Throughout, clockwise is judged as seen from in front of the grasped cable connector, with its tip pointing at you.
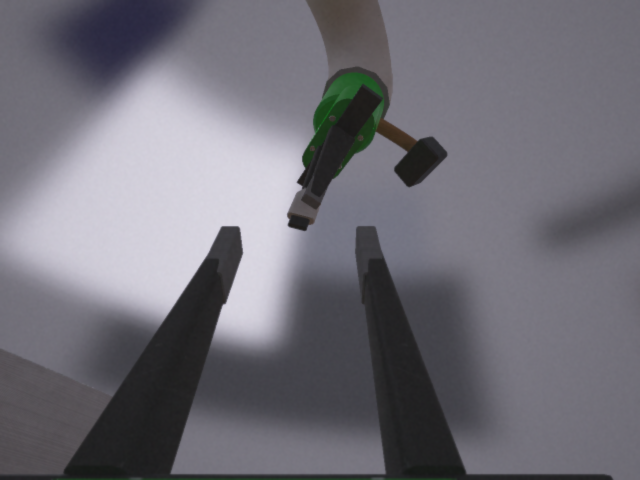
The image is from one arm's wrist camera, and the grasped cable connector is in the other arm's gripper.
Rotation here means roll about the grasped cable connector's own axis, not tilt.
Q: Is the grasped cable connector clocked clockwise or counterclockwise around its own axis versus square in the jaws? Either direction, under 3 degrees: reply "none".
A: counterclockwise
